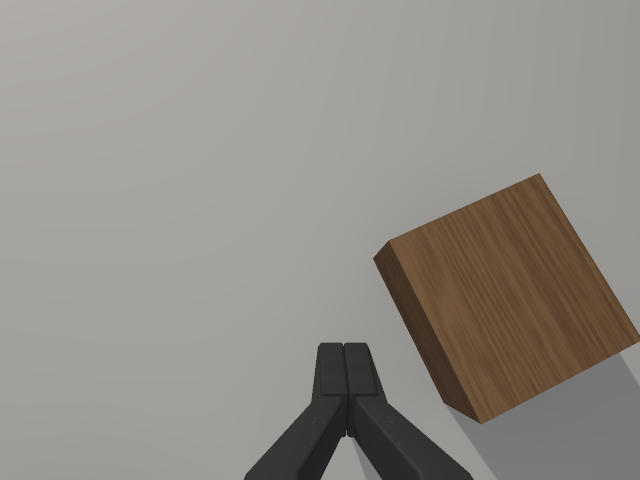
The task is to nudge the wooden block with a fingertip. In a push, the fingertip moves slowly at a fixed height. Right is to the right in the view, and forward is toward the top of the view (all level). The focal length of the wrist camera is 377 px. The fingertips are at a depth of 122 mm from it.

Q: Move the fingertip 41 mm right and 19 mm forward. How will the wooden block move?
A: It slides along with almost no turn.

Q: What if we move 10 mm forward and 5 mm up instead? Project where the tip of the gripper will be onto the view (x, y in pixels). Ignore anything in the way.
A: [343, 330]

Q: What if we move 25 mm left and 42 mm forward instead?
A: [270, 236]

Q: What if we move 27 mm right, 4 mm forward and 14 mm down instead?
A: [414, 346]

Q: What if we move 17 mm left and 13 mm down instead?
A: [290, 359]
